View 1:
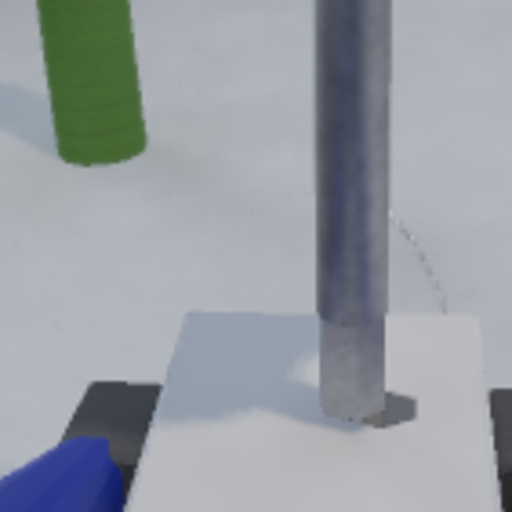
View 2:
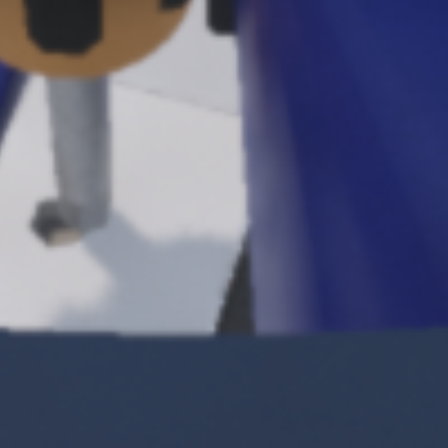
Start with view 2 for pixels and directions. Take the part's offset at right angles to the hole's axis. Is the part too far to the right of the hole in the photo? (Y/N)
Y
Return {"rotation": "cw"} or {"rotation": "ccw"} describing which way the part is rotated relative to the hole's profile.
{"rotation": "ccw"}
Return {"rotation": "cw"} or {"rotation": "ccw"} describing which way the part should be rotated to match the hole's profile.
{"rotation": "cw"}
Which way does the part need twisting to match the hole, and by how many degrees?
Clockwise, 9.4°
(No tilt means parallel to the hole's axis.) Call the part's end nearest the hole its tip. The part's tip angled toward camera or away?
toward
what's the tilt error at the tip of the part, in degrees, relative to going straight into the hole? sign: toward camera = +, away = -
+2.6°
